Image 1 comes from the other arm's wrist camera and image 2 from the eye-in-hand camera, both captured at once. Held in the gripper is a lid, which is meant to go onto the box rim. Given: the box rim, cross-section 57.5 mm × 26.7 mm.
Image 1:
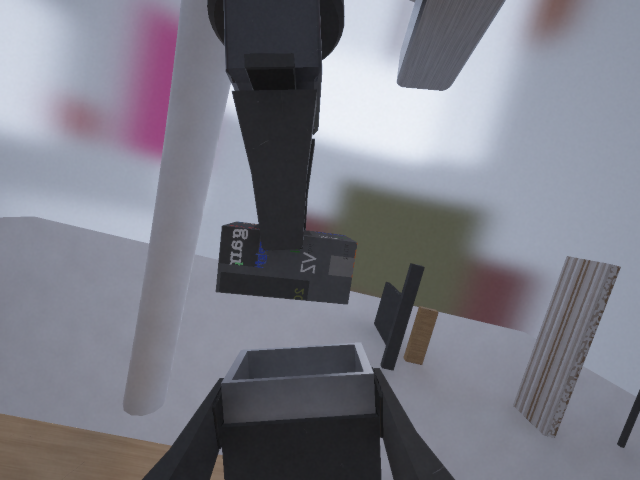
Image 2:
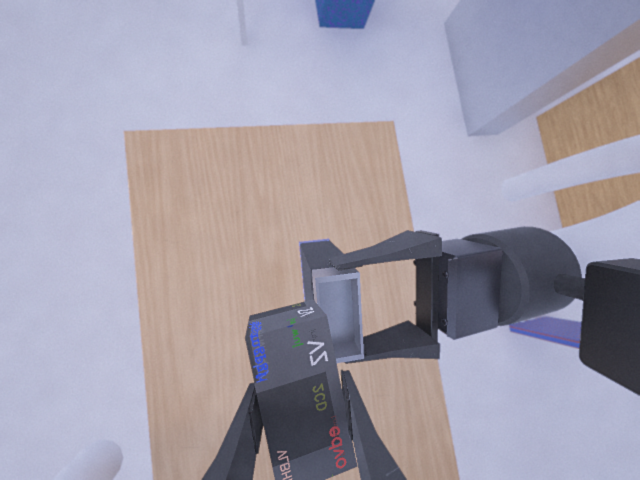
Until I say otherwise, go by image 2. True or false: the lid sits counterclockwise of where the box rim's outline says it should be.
True.

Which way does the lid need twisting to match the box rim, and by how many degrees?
Clockwise, 5°

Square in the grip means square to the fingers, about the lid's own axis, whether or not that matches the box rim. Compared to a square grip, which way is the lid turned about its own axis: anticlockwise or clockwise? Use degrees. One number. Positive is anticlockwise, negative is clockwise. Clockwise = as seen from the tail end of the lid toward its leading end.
5

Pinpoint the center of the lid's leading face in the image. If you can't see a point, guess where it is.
(294, 367)

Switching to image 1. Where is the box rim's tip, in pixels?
(299, 360)

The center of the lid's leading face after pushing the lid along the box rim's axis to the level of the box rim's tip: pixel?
(287, 332)

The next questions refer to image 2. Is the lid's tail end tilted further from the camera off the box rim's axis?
no

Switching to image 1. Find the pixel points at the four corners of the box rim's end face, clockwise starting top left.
(240, 349), (361, 342), (373, 373), (221, 383)

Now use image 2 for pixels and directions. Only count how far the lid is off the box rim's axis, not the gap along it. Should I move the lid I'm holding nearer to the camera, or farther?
I should move it nearer.

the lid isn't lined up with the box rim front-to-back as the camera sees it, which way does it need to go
forward, toward the camera

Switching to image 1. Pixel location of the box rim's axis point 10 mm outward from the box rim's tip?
(298, 337)

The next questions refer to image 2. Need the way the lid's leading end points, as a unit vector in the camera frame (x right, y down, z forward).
[-0.20, 0.01, 0.98]

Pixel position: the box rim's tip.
(340, 320)

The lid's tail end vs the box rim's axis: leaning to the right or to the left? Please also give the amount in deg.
6 deg right

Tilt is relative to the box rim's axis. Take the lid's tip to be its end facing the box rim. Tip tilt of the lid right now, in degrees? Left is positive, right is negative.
+6°

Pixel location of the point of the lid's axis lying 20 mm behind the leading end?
(299, 389)

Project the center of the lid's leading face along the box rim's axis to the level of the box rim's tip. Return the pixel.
(292, 340)

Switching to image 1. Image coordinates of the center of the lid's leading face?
(284, 288)

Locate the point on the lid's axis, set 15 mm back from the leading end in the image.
(288, 261)

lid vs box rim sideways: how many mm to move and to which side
5.1 mm, right

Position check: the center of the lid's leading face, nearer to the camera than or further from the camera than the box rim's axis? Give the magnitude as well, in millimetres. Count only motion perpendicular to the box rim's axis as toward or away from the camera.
30.9 mm further
